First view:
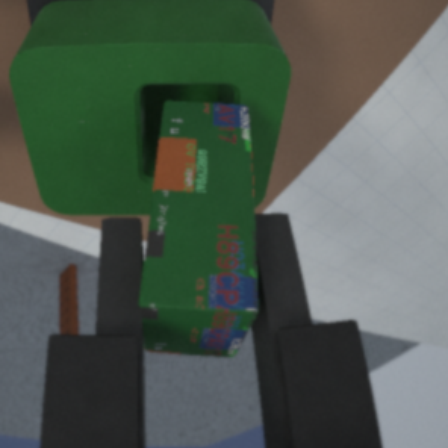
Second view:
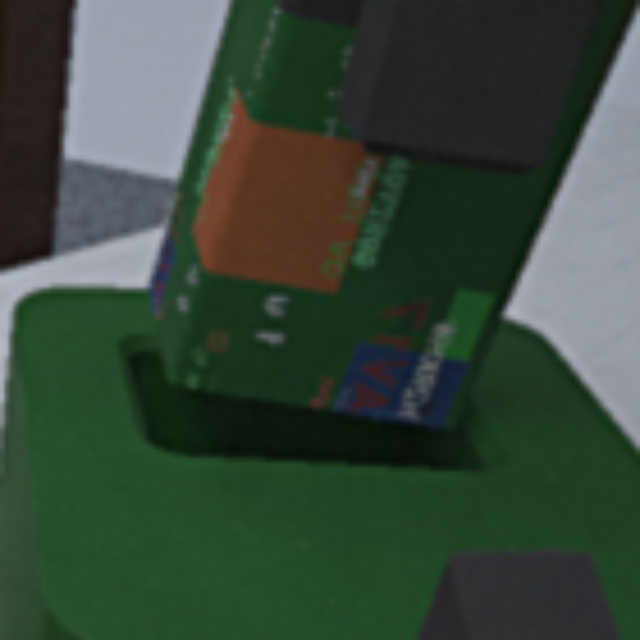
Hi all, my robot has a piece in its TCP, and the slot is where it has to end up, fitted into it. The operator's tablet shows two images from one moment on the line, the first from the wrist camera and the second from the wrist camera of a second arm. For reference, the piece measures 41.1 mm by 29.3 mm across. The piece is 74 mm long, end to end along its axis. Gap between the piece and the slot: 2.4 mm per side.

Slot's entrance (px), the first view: [186, 138]
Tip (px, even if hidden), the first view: [203, 143]
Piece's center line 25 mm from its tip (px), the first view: [201, 196]
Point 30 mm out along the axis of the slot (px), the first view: [190, 195]
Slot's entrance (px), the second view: [301, 397]
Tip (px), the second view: [295, 354]
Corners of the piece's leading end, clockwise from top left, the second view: [149, 284], [404, 327], [453, 431], [171, 385]
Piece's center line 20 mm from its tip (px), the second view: [339, 232]
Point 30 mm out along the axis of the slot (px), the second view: [340, 196]
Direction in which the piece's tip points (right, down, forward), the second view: [-0.18, 0.82, 0.54]
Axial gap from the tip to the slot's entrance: 3.7 mm
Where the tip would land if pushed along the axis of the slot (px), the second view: [290, 377]
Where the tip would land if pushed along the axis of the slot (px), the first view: [202, 137]
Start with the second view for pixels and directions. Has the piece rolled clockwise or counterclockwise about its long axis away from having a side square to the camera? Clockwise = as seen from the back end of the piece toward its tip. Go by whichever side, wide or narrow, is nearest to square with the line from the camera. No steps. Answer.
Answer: Counterclockwise
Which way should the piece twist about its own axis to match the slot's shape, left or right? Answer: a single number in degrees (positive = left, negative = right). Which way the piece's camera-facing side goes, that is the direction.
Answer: 0
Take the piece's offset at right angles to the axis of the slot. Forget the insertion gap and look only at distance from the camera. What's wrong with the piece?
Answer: Too far from the camera.
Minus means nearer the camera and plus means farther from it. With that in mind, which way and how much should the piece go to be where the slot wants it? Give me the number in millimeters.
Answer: -5.8 mm
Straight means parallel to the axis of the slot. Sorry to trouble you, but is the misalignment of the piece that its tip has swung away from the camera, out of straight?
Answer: Yes
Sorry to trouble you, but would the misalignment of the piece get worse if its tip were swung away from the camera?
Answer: Yes
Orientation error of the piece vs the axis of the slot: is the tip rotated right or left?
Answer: Left
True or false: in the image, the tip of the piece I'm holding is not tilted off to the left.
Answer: False
